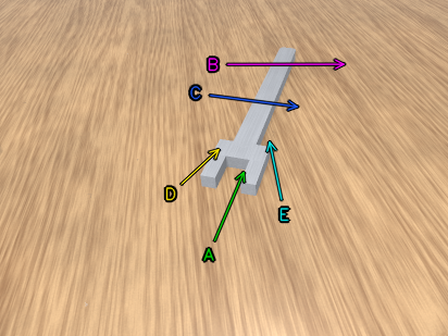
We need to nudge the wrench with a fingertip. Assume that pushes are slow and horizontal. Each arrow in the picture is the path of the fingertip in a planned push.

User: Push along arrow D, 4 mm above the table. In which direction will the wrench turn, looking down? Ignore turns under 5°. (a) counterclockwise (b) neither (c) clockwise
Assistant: b
